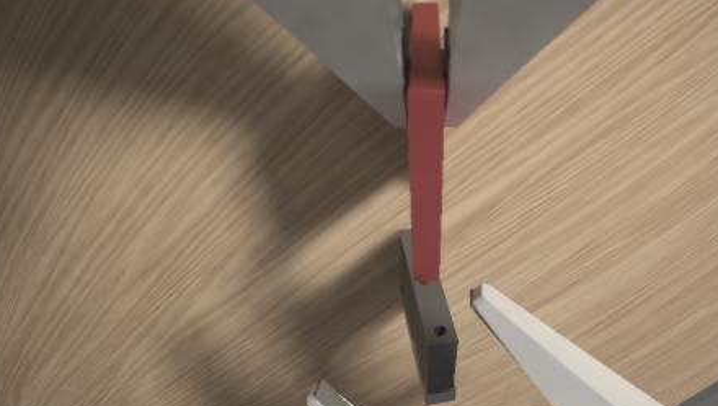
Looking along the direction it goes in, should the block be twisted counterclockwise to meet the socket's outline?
Yes.

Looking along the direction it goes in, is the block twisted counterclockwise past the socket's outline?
No.
